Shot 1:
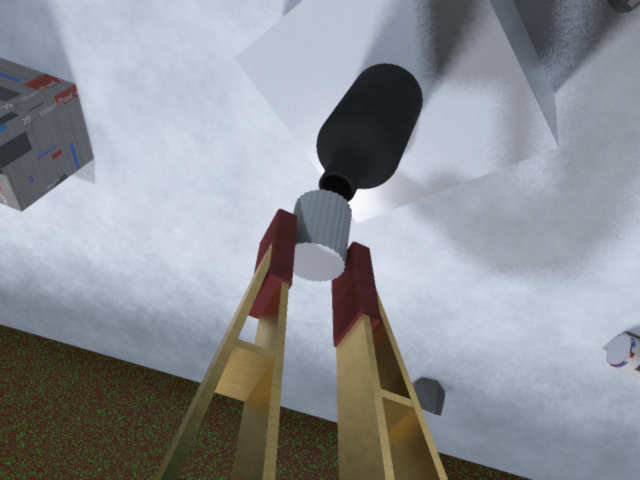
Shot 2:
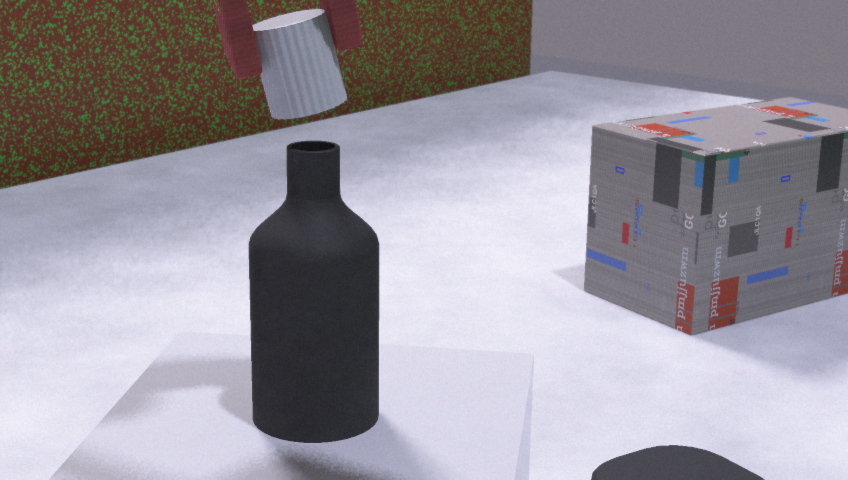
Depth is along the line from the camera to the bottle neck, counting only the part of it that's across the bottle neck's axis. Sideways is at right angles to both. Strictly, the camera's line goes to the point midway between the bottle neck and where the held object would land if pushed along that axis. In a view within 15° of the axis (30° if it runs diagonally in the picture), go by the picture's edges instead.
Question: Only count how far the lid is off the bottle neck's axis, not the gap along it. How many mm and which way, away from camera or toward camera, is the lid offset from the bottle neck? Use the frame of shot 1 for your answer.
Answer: 3.7 mm away from the camera.
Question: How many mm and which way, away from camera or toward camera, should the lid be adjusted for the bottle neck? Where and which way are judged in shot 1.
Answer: 3.7 mm toward the camera.
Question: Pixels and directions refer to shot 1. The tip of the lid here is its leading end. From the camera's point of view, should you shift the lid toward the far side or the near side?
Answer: The near side
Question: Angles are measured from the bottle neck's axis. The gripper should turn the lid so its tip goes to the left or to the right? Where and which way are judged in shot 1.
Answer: So the tip goes to the right.
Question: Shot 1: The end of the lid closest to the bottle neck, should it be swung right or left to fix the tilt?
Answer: It should be swung right.
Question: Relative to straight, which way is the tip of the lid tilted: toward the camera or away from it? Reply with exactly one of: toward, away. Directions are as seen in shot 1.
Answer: toward
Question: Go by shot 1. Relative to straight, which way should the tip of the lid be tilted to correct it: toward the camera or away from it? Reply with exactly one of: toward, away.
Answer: away
